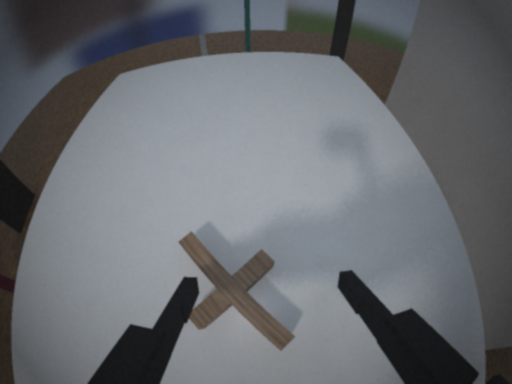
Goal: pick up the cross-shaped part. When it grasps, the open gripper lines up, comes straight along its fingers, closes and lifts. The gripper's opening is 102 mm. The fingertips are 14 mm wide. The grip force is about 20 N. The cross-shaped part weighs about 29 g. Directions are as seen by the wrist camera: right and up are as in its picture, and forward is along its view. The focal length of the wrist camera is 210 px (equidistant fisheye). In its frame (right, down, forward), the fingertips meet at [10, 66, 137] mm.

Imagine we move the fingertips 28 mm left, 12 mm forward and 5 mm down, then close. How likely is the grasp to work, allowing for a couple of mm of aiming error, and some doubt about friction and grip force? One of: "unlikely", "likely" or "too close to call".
likely

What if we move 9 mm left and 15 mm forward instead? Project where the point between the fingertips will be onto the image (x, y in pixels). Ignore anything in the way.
[257, 277]

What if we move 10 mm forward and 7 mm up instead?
[269, 270]

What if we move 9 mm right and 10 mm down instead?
[281, 297]

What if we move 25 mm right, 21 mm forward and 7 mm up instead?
[299, 265]

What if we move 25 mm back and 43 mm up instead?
[274, 233]
